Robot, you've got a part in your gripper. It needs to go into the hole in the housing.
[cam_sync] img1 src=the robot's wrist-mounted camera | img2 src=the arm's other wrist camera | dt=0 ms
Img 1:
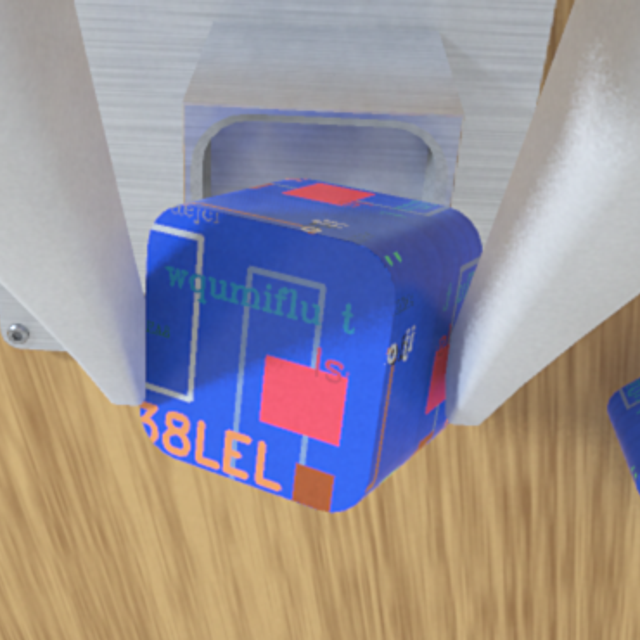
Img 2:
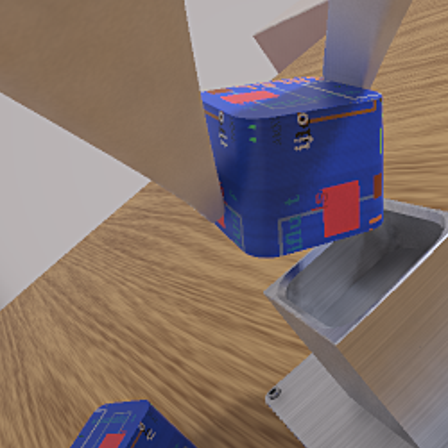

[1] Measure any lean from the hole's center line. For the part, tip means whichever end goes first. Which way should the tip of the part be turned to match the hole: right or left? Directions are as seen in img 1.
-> Left
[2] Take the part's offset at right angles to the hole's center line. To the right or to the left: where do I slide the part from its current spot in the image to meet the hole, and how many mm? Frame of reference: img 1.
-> To the left, 8 mm
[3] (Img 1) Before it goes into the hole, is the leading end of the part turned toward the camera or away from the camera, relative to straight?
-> away
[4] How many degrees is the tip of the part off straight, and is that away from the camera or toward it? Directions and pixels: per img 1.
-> 15°, away from the camera
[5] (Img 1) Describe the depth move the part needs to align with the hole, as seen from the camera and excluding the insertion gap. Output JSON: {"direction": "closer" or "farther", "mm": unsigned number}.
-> {"direction": "closer", "mm": 3}
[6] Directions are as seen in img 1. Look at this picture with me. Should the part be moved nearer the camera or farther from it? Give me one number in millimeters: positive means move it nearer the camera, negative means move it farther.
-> +3 mm
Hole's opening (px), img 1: (314, 239)
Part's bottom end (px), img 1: (357, 308)
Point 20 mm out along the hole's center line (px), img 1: (312, 286)
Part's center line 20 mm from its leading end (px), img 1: (304, 335)
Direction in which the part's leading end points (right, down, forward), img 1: [0.52, -0.30, 0.80]
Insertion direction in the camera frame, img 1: [0.07, -0.57, 0.82]
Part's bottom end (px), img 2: (291, 216)
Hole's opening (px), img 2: (356, 258)
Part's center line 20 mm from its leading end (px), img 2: (287, 149)
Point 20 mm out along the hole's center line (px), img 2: (321, 208)
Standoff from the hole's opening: 24 mm
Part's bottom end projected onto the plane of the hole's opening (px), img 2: (333, 274)
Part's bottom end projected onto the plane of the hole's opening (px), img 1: (355, 250)
